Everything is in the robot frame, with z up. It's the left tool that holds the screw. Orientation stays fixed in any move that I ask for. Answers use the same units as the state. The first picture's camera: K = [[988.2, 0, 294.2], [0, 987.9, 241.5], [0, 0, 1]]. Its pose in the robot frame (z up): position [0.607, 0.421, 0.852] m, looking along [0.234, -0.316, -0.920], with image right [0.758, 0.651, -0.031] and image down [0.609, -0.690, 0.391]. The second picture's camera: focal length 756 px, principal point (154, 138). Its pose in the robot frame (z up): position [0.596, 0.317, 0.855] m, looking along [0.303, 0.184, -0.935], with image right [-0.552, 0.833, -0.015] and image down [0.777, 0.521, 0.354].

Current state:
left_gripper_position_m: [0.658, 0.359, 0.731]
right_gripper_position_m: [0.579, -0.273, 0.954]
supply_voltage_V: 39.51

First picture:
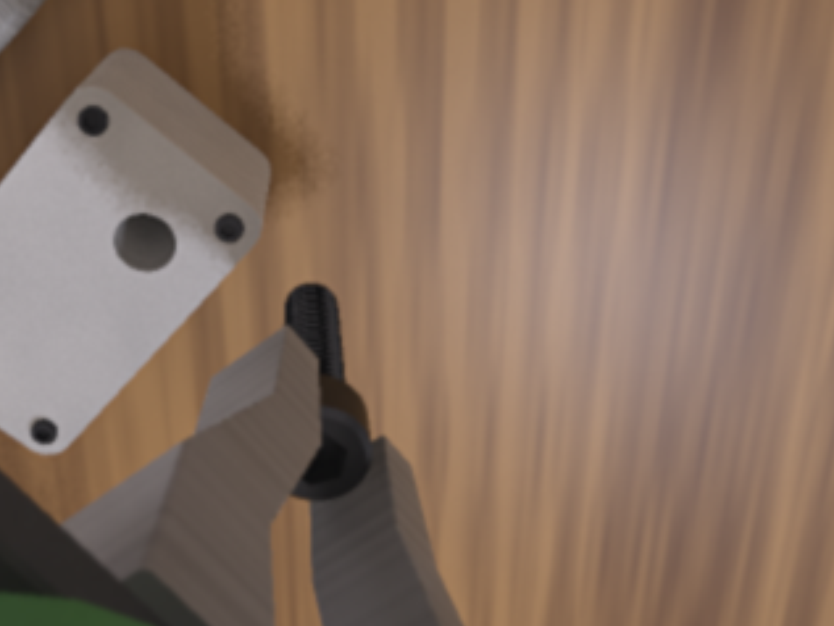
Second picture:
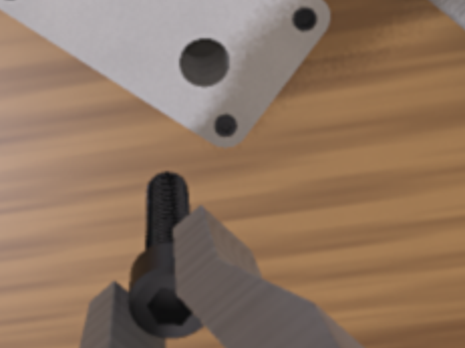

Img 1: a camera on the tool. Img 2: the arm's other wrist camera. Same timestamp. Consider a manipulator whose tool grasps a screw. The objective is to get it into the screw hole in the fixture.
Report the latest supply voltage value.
39.51 V

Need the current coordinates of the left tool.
[0.658, 0.359, 0.731]

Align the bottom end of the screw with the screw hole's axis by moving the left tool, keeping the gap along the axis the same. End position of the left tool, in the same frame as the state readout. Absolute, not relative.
[0.628, 0.349, 0.731]
